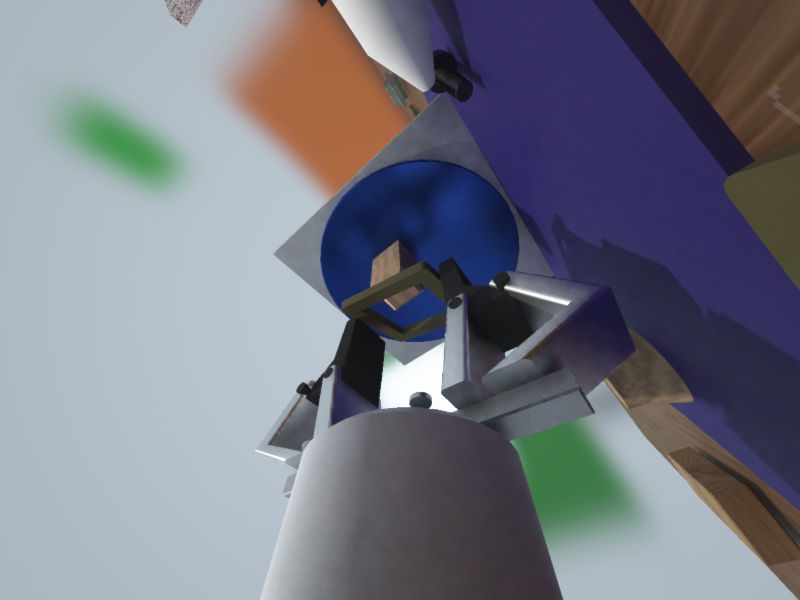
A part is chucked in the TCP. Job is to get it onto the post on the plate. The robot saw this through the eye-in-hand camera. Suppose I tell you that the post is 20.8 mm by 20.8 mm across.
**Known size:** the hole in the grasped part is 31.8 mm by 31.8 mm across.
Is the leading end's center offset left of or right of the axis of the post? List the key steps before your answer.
Leading end at (410, 304), post at (397, 290)
Gap along the axis ≈ 22.0 mm
Pushed straight on, it lands at (407, 281)
Its miss has a component of 10.6 px right
Scale that way ≈ 1.88 px/mm
Offset = 10.6 / 1.88 = 5.6 mm
=> right
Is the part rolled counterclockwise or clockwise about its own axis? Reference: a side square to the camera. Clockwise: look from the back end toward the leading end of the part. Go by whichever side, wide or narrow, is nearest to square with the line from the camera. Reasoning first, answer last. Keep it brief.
Across its leading end, its midline runs from (373, 320) to (453, 286)
Square to the camera, that would run from (361, 308) to (458, 301)
So it's rolled about 33° counterclockwise
=> counterclockwise
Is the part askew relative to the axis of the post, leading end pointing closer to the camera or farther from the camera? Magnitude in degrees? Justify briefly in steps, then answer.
If it were straight, the part would be seen about 34° from end-on
It's seen about 58° from end-on
Its back end leans 58 - 34 = 24° farther from the camera, so its leading end points closer to the camera
=> closer, 24 degrees
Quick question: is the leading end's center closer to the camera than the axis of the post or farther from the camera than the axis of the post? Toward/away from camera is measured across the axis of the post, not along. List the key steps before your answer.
Leading end at (410, 304), post at (397, 290)
Gap along the axis ≈ 22.0 mm
Pushed straight on, it lands at (407, 281)
Its miss has a component of 8.4 px closer to the camera
Scale that way ≈ 1.62 px/mm
Offset = 8.4 / 1.62 = 5.2 mm
=> closer
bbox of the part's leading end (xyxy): [340, 259, 475, 335]
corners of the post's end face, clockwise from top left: (375, 289), (399, 270), (419, 291), (395, 308)
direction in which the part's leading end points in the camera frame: [-0.05, -0.83, 0.55]
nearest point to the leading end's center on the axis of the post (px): (398, 314)
